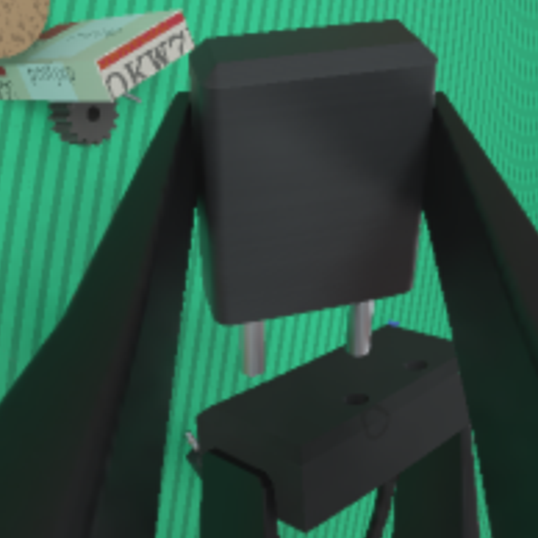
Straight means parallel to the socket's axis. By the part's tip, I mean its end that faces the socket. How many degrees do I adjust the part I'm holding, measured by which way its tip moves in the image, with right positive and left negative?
5°
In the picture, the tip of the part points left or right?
left
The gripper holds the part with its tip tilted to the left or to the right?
The tip is tilted to the left.
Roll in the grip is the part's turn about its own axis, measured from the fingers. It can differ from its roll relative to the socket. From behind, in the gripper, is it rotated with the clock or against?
against
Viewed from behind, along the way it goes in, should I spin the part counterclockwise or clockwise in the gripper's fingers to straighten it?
clockwise
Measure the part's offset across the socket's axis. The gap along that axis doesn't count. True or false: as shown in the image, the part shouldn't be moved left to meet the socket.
True
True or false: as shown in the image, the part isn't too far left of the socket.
False
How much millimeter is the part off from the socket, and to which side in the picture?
15 mm to the left
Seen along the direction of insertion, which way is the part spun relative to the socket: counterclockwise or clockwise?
It's spun clockwise.
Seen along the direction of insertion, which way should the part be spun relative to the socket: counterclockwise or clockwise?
It should be spun counterclockwise.
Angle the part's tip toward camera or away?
toward
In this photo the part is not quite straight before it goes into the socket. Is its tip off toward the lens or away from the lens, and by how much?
Away from the lens, 21°
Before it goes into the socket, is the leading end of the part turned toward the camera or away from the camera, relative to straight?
away
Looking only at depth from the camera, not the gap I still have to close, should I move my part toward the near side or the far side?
Toward the far side.
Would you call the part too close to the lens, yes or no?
Yes
